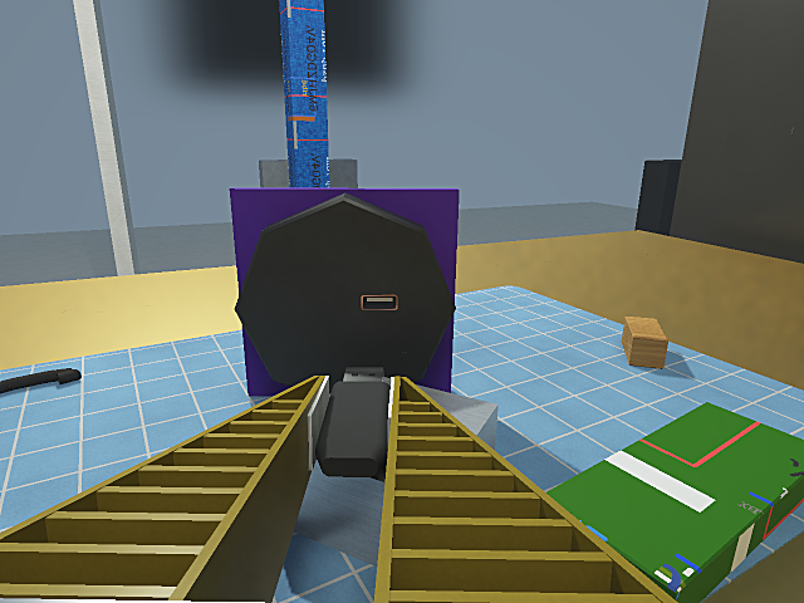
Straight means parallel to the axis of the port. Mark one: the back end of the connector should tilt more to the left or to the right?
right
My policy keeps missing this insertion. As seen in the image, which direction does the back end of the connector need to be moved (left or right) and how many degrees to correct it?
Right, 3 degrees
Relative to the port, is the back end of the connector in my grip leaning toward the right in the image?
No
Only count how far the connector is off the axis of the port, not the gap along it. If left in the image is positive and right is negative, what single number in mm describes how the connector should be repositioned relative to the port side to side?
-4.4 mm
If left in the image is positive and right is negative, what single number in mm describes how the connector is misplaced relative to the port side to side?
+4.4 mm
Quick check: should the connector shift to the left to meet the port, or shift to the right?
It should shift to the right.
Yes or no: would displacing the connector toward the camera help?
Yes
